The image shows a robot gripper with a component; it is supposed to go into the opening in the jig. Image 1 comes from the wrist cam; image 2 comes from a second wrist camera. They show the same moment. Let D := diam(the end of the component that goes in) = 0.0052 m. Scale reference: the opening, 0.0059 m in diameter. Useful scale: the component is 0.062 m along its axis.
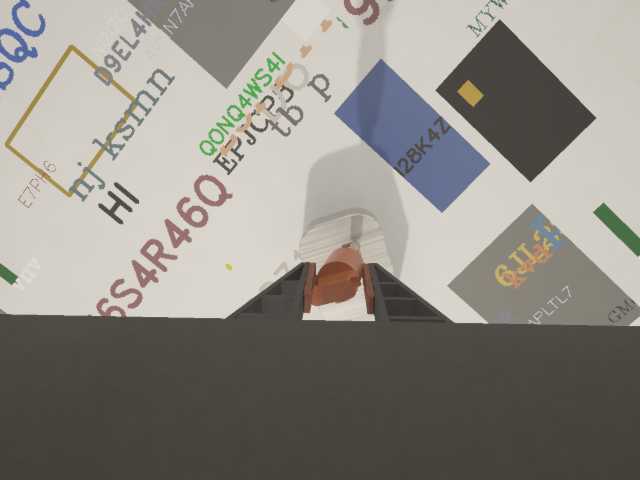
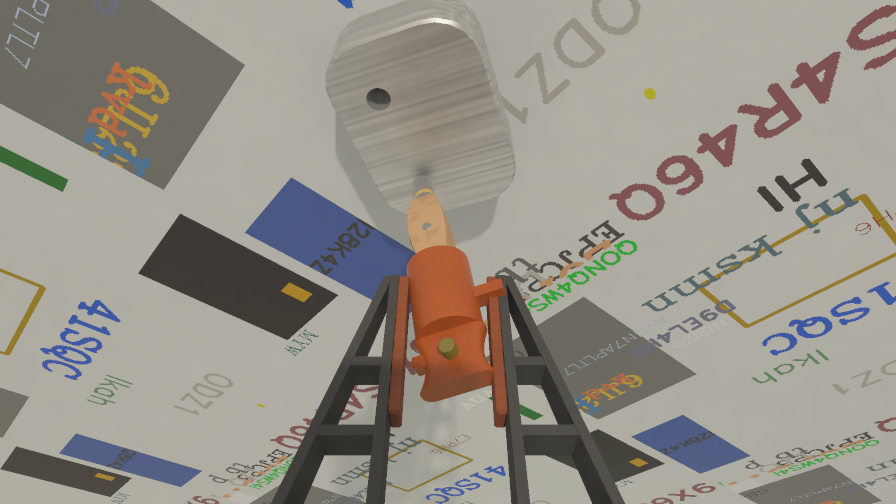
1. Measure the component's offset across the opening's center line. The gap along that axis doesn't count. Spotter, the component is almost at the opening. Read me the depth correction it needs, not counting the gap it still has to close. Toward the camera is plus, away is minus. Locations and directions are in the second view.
+22 mm
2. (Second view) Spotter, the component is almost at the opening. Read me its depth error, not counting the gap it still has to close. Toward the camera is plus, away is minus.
-22 mm
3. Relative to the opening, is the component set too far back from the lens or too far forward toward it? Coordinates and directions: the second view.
Too far back from the lens, 22 mm.
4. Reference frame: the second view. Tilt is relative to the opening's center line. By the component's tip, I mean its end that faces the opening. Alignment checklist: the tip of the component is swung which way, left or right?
left
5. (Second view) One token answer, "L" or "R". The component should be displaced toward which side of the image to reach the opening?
L
